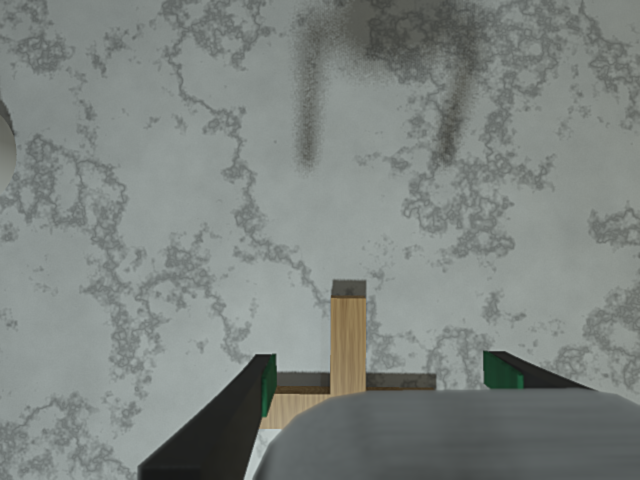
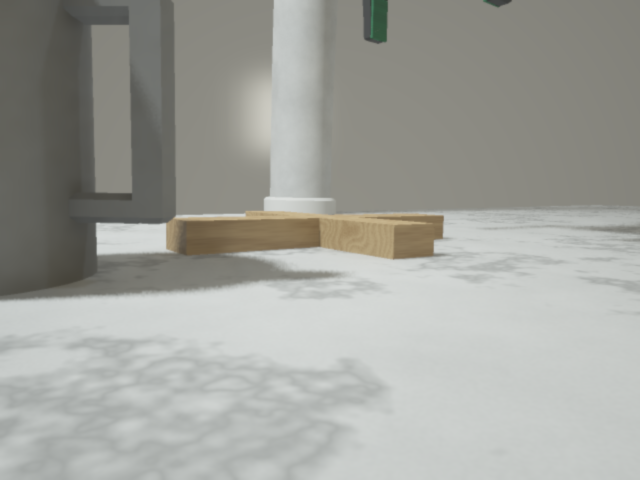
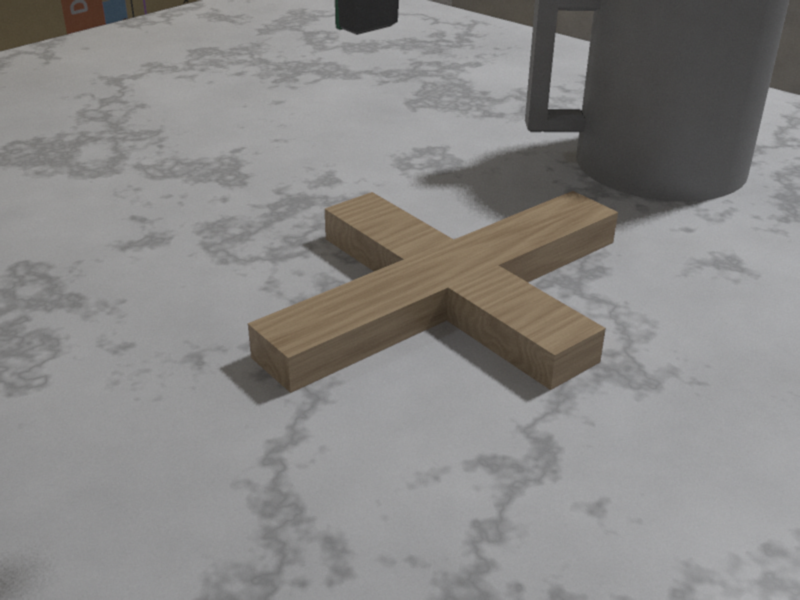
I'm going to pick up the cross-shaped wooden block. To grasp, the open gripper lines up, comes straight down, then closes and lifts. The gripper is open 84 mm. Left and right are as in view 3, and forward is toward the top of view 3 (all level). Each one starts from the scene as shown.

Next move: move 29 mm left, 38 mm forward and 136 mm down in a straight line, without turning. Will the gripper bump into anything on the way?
Yes.

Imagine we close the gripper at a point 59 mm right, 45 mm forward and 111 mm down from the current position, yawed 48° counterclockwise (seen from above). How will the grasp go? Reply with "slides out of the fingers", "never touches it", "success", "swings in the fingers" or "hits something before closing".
never touches it

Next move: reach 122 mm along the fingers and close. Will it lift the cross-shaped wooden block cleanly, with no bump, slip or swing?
Yes
